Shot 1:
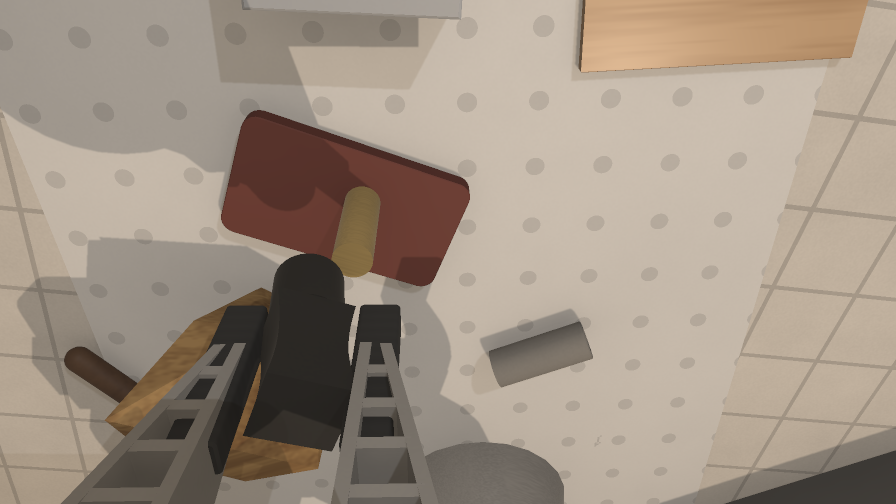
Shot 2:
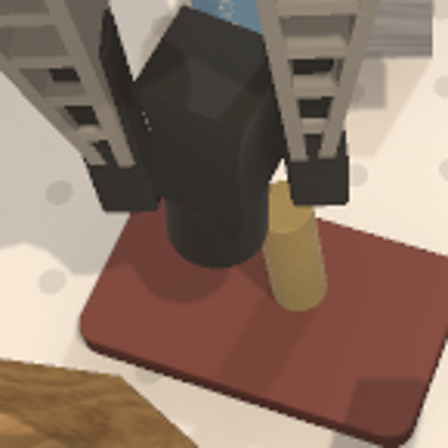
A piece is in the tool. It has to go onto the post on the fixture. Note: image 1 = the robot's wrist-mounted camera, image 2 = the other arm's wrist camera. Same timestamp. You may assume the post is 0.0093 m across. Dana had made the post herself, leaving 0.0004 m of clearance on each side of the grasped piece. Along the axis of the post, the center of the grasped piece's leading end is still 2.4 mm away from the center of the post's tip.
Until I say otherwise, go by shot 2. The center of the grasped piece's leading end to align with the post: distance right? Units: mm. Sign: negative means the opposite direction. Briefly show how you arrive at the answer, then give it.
Leading end at (217,224), post at (283,206)
Gap along the axis ≈ 2.4 mm
Pushed straight on, it lands at (220,232)
Its miss has a component of 67.6 px left
Scale that way ≈ 6.52 px/mm
Offset = 67.6 / 6.52 = 10.4 mm
Answer: 10.4
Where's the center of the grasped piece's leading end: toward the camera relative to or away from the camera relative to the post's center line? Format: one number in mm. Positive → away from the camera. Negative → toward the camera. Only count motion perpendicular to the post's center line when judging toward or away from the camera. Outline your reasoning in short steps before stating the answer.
Shot 2: leading end at (217,224), post at (283,206)
Shot 1: leading end at (309,282), post at (352,260)
Let g be the gap along the axis, d the offset away from shot 2's camera, and s the offset to the right in shot 2
s ≈ -10.4 mm
In shot 2 it looks -0.7 mm out along the axis: 0.5 g + 0.86 d + 0.04 s = -0.7
In shot 1 it looks 6.4 mm out along the axis: 0.56 g - 0.74 d - 0.36 s = 6.4
Solving: g = 2.4 mm, d = -1.7 mm
Answer: -1.7
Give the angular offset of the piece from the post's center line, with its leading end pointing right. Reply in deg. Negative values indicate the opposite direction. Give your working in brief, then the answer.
Leading end at (217,224)
30 mm back along its center line: (214,112)
If it were straight, that would be at (187,117)
The difference has a component of 27.0 px right
At about 7.42 px/mm, that's 27.0 / 7.42 = 3.6 mm
Its back end leans asin(3.6 / 30) = 7° that way, so its leading end points left
Answer: -7
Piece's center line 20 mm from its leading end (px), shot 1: (305,338)
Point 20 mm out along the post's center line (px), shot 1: (342,316)
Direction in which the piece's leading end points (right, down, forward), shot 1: [-0.15, -0.51, 0.85]
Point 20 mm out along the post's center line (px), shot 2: (269,137)
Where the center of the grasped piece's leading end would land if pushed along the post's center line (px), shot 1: (311,276)
